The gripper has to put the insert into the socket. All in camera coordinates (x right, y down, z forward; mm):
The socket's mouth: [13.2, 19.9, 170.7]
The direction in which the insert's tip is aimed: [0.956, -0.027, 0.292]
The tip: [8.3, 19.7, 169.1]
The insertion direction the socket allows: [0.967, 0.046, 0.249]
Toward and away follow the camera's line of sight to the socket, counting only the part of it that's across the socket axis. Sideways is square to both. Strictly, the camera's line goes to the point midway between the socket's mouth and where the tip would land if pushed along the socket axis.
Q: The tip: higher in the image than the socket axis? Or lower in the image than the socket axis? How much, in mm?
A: lower, 0.1 mm
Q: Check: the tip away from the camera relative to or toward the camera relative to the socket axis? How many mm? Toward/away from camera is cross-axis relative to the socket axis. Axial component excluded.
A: toward, 0.2 mm
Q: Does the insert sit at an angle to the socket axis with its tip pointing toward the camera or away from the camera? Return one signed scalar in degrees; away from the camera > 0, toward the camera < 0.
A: 2
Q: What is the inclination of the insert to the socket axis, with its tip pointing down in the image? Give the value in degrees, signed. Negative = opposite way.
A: -4
